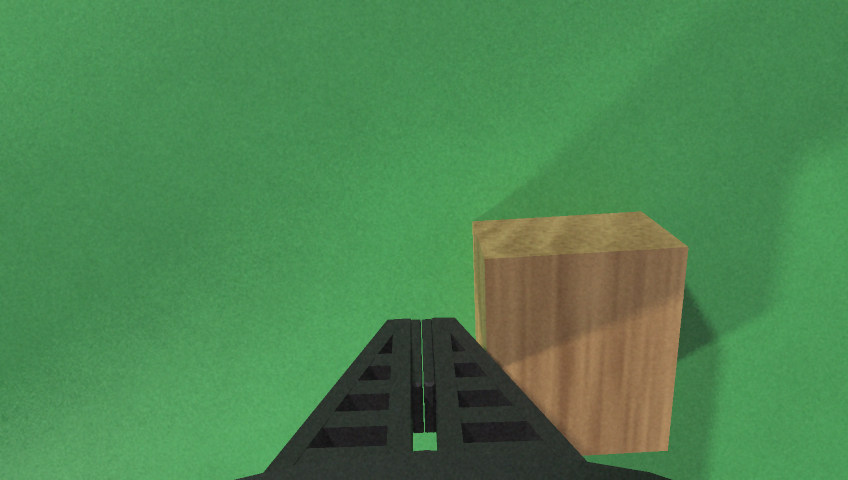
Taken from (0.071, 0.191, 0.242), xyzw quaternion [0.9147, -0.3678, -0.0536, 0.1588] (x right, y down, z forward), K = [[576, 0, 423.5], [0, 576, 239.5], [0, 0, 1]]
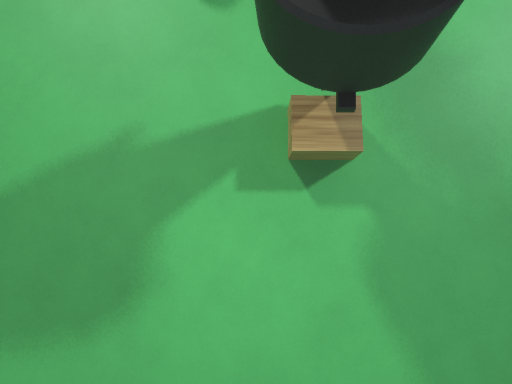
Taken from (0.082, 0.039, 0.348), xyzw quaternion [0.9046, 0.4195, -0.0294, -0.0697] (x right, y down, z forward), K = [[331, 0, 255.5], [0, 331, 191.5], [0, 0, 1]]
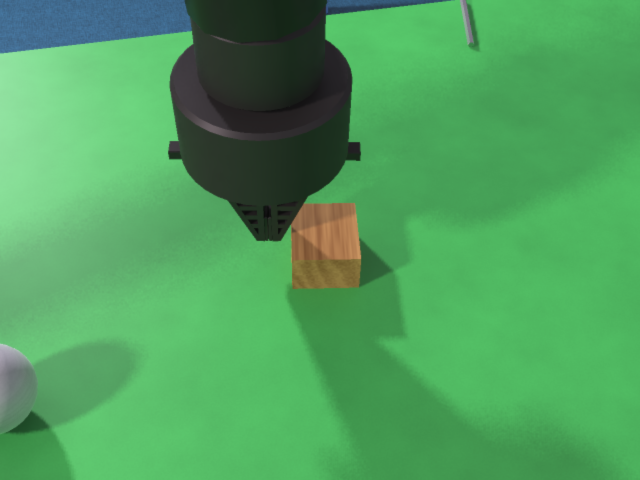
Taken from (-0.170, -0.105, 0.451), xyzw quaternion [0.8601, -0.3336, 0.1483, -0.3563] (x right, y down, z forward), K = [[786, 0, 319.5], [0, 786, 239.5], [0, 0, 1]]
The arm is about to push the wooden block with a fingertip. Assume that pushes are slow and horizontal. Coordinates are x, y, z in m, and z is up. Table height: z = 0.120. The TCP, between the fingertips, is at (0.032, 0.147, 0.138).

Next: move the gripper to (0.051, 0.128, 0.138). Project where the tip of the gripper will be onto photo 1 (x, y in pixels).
(553, 347)

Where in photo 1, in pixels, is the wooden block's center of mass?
(567, 332)

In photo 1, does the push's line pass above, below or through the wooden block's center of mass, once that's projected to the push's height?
Through it

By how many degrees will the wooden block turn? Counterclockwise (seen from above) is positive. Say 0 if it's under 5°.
0
